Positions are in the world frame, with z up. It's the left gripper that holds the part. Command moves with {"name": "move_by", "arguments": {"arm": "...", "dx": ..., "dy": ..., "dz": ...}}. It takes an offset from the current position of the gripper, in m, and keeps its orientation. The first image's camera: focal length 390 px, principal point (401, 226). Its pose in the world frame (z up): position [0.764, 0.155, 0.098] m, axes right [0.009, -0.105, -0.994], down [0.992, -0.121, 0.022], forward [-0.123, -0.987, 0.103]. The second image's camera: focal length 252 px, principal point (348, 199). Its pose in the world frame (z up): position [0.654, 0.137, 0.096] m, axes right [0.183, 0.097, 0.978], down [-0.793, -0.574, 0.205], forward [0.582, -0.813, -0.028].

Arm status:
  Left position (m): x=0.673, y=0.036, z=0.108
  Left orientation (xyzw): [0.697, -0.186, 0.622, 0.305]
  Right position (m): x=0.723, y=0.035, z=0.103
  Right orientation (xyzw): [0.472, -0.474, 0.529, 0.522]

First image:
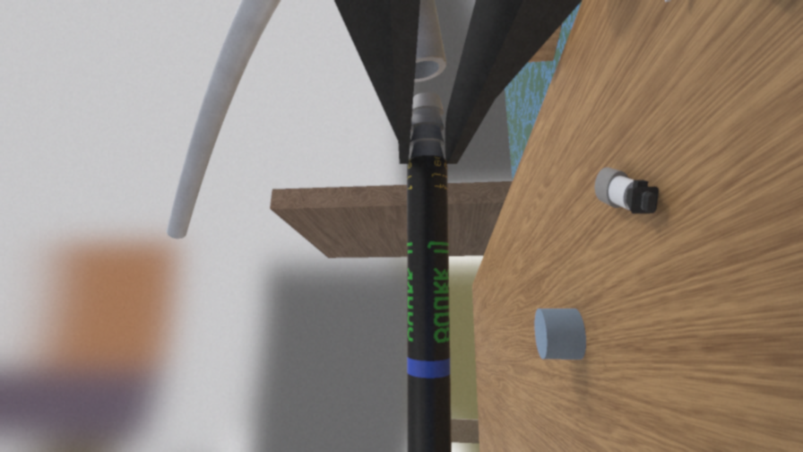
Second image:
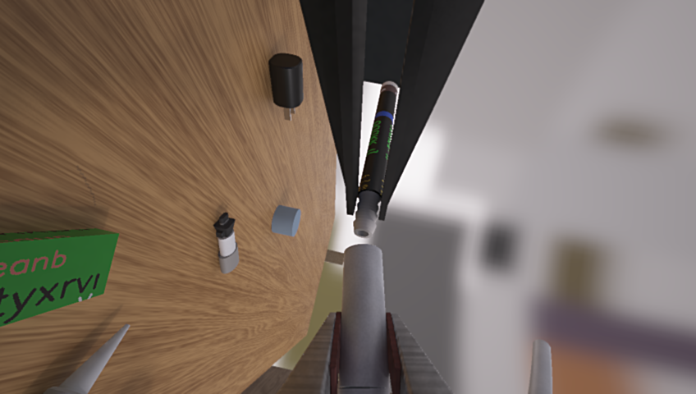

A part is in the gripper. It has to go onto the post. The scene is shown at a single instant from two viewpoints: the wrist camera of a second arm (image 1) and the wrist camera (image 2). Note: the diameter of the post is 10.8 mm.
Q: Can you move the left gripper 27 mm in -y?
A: {"name": "move_by", "arguments": {"arm": "left", "dx": 0.000, "dy": -0.027, "dz": 0.000}}
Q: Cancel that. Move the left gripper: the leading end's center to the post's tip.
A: {"name": "move_by", "arguments": {"arm": "left", "dx": 0.009, "dy": -0.001, "dz": -0.001}}
